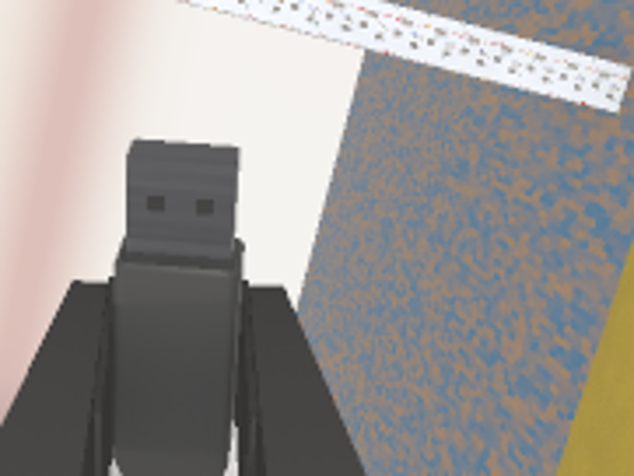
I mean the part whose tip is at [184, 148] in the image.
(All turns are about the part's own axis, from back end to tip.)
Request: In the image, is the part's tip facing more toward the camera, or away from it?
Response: toward

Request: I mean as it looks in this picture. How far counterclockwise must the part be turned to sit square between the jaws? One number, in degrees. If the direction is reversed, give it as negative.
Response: 6

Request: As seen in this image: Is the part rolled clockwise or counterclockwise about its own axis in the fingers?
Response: clockwise
